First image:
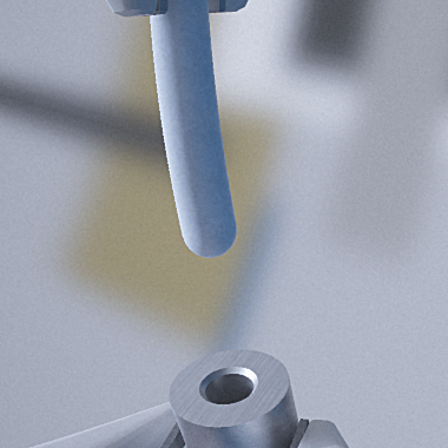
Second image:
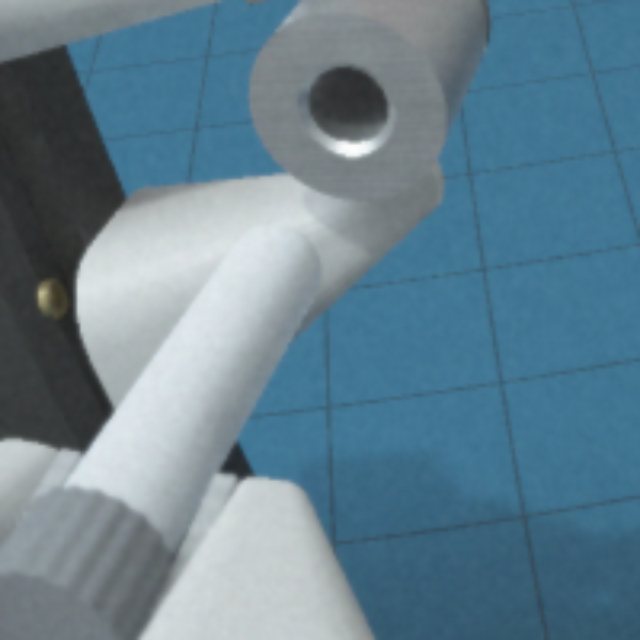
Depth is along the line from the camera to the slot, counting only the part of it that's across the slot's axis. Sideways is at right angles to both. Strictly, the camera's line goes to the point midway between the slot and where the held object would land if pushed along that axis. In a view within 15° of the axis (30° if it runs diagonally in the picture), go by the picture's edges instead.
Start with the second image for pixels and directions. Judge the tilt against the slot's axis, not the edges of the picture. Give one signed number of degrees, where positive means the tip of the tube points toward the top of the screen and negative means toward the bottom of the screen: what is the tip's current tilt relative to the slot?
-4
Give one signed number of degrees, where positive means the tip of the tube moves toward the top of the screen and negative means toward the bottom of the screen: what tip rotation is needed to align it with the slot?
4
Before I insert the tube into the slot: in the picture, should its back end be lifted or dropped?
Dropped
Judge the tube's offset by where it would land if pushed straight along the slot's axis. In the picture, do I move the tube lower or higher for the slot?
Move it higher in the picture.
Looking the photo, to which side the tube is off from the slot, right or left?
Right
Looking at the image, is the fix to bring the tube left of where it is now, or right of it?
The fix is to bring it left.
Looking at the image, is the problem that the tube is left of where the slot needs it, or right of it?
It's right of it.
